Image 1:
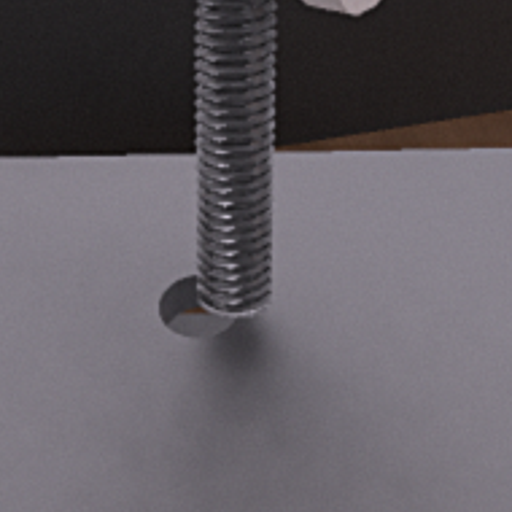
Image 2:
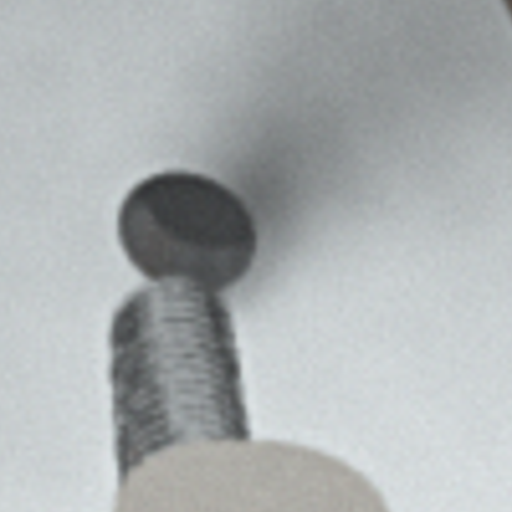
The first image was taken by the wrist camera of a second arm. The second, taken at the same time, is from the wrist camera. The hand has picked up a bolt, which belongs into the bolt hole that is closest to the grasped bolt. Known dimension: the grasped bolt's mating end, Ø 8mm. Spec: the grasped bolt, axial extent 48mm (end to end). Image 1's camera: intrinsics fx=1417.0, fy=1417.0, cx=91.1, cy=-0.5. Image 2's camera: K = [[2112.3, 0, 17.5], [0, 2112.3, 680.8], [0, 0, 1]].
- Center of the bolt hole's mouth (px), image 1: x=199, y=305
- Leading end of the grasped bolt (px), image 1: x=233, y=300
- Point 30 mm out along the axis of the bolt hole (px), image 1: x=174, y=96
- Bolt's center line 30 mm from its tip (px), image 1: x=235, y=31
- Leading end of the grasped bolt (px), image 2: x=170, y=330
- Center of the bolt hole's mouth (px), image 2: x=186, y=234
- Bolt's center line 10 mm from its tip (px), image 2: x=179, y=415
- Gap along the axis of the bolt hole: 4 mm
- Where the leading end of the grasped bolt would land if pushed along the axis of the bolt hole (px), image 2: x=184, y=297
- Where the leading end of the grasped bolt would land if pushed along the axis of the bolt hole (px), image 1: x=236, y=323

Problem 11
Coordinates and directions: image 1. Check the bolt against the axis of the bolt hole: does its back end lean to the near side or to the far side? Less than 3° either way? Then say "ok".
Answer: Far side

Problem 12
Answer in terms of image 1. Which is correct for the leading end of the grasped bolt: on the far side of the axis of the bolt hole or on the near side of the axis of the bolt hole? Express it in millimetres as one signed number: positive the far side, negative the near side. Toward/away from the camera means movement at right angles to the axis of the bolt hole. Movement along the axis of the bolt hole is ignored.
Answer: -3

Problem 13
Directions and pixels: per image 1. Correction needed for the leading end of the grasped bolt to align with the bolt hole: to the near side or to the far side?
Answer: Far side

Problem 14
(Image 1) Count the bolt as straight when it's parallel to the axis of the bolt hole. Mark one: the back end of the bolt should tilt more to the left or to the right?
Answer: left

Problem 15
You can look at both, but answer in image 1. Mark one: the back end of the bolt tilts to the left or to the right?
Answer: right

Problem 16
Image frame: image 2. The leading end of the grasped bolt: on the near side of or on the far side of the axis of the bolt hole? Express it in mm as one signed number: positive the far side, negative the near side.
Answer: 4

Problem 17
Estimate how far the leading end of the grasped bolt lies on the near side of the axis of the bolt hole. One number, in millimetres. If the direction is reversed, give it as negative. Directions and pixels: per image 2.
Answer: -4
